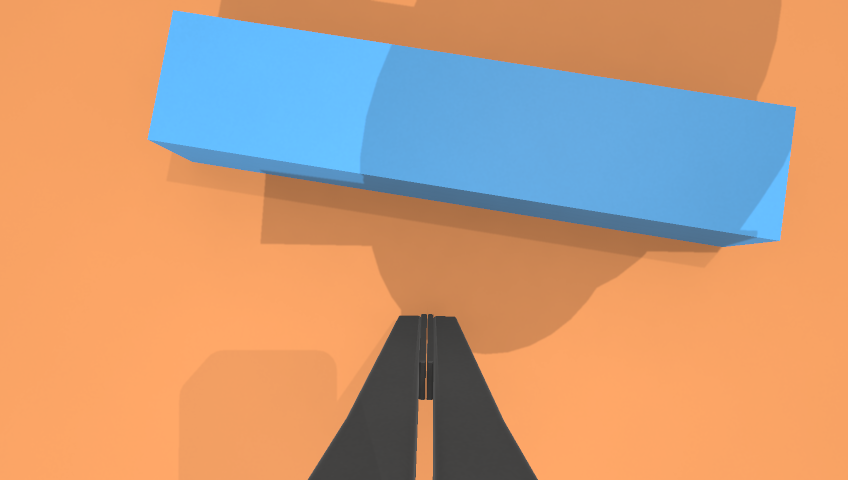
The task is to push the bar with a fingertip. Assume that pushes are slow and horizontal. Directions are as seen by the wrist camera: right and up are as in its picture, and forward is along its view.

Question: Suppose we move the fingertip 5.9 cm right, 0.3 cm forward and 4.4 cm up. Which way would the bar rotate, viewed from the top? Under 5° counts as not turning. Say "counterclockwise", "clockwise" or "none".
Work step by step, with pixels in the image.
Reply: The push goes from (427, 331) to (659, 155).
In the image, it goes mostly right.
The center of mass is at (467, 137). Projected to the push's height, it's at (465, 144).
The push's line passes below the center of mass.
Pushing right, below the center of mass, turns it counterclockwise.
Answer: counterclockwise

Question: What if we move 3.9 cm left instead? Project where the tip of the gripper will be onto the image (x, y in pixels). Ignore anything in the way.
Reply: (269, 331)
